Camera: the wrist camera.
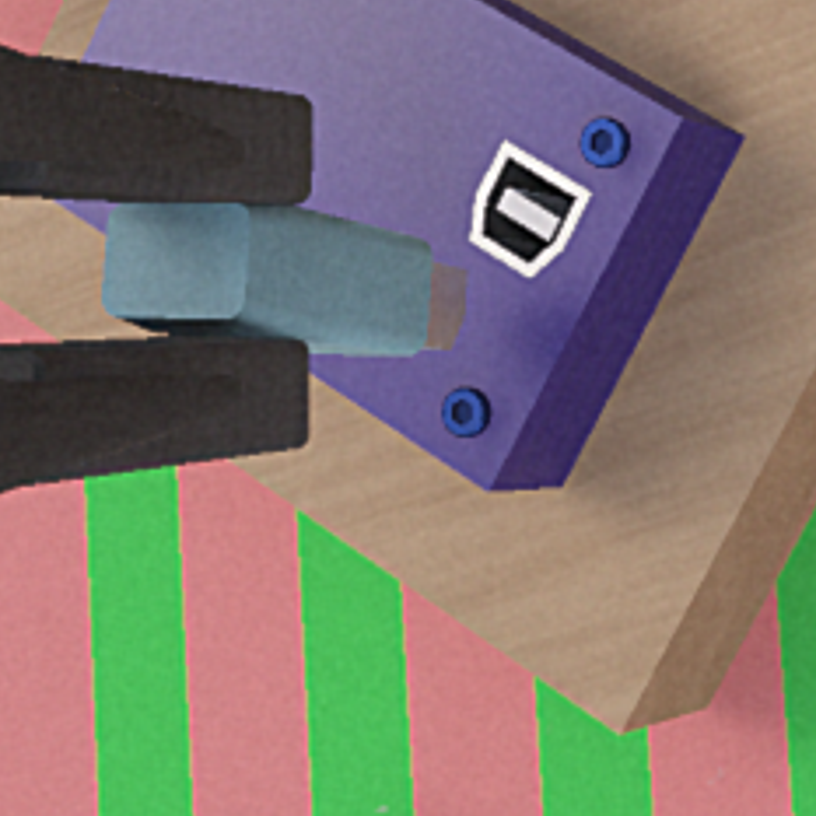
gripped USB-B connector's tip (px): (426, 309)
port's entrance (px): (524, 213)
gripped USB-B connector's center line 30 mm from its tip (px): (235, 272)
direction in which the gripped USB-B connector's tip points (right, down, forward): [0.32, 0.13, 0.94]
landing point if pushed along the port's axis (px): (480, 314)
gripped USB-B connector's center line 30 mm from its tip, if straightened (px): (225, 294)
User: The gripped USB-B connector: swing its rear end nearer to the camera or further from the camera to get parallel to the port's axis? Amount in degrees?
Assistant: further, 1°
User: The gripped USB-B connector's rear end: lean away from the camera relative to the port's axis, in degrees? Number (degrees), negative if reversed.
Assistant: -1
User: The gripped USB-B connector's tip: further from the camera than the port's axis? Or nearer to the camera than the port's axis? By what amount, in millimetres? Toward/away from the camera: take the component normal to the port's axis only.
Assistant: further, 3.3 mm
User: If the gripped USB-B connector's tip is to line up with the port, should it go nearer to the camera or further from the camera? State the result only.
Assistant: nearer
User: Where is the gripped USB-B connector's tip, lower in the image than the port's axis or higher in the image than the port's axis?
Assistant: lower
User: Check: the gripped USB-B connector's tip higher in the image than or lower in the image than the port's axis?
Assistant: lower
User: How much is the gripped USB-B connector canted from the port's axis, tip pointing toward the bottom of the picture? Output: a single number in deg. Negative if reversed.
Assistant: 3
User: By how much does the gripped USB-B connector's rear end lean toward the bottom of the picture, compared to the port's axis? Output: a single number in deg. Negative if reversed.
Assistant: -3
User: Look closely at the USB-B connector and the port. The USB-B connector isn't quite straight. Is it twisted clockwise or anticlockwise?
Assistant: anticlockwise
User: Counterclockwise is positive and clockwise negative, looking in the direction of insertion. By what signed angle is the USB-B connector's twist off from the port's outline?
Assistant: +28°
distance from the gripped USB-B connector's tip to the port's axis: 10.4 mm
